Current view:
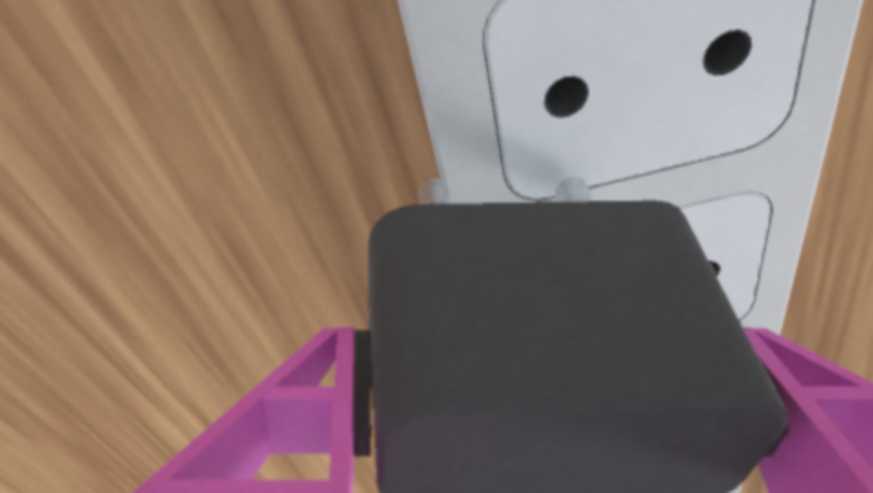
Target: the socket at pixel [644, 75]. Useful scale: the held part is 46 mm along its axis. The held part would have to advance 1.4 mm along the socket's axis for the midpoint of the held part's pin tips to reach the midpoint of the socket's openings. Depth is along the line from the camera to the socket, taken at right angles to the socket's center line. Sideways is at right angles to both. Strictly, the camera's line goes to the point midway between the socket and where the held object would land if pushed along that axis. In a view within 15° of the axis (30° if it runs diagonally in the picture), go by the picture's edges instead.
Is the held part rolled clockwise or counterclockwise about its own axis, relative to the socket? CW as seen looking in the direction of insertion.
Clockwise
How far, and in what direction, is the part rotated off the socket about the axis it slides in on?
16 degrees clockwise
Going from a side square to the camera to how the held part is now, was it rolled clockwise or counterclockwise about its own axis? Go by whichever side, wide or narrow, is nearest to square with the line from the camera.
Clockwise
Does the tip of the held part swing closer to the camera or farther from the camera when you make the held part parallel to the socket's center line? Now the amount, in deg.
0°
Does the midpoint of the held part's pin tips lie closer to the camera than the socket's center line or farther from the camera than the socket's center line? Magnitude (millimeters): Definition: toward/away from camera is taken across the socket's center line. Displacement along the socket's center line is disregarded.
5.6 mm farther
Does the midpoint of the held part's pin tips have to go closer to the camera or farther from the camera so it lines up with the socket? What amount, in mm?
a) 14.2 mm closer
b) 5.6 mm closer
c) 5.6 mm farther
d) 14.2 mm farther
b
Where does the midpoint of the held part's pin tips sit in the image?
(502, 189)
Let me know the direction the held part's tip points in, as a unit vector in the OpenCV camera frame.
[-0.03, -0.78, 0.63]
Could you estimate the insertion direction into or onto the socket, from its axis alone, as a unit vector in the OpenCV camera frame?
[-0.02, -0.78, 0.62]
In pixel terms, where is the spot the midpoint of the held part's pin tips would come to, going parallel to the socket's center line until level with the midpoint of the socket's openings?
(500, 183)
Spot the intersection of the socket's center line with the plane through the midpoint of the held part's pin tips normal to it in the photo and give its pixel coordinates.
(647, 81)
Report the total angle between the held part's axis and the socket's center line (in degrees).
1
